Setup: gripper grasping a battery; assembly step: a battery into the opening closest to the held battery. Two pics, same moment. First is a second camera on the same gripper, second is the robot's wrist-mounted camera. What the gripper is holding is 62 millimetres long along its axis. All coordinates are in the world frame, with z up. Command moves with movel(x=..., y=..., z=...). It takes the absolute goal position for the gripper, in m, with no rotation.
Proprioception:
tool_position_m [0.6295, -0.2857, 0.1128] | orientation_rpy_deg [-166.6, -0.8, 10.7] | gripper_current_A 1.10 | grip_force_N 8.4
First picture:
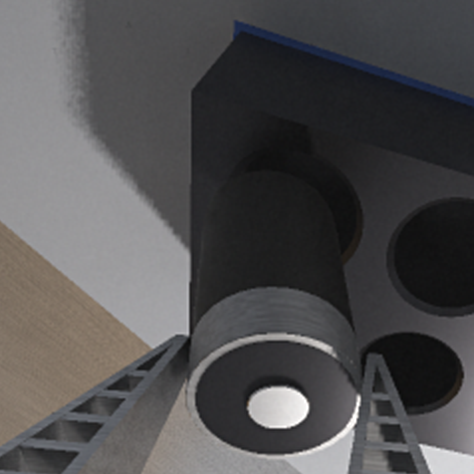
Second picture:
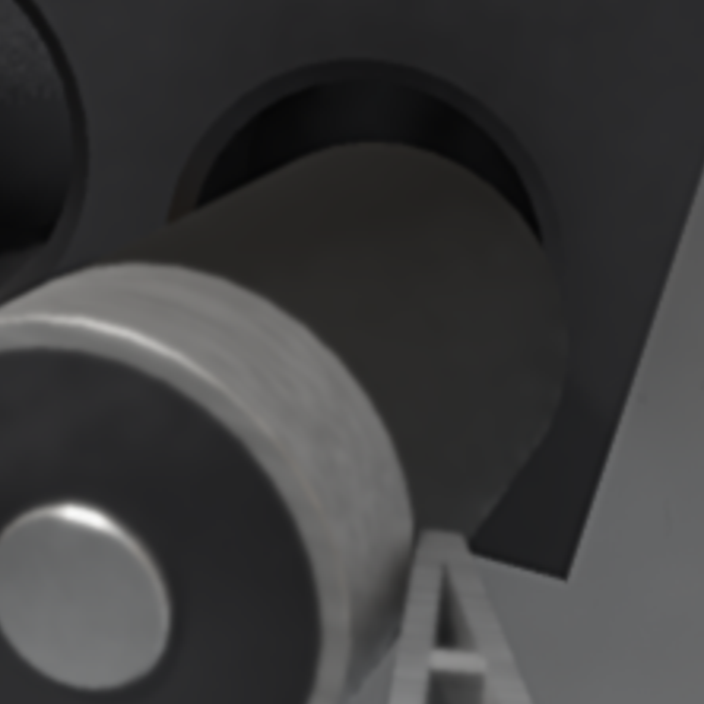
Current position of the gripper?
[0.6295, -0.2857, 0.1128]
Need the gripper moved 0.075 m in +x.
movel(x=0.7045, y=-0.2857, z=0.1128)
